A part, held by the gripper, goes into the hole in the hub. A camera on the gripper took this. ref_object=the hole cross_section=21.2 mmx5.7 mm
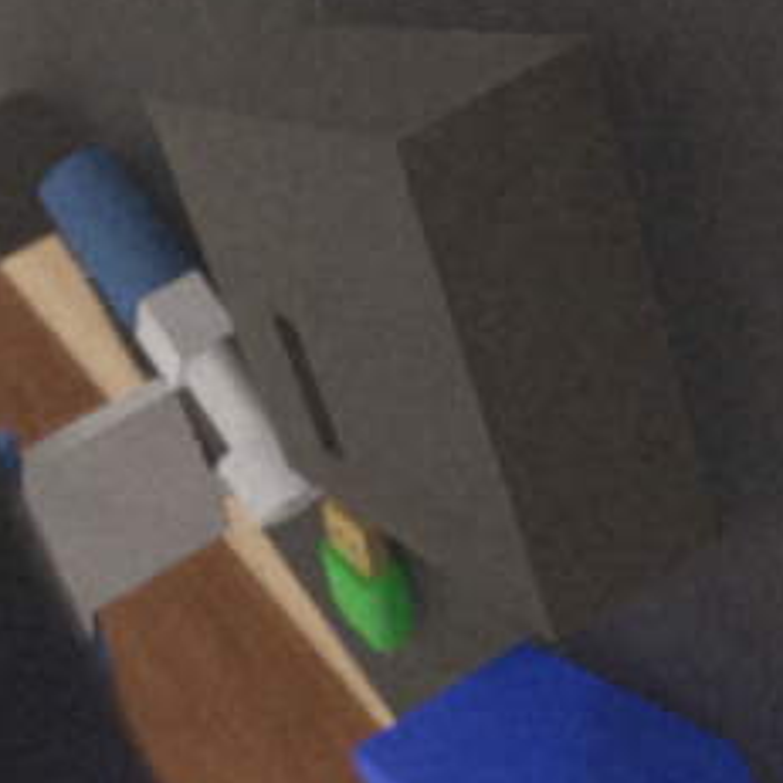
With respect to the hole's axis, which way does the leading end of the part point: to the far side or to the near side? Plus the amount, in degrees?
0°
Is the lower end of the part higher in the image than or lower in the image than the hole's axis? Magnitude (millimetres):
0.0 mm
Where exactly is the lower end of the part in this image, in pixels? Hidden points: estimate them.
(196, 452)
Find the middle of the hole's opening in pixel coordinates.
(309, 387)
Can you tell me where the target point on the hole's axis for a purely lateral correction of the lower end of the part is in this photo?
(196, 452)
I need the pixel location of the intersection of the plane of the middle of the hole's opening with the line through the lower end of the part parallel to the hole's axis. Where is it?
(309, 387)
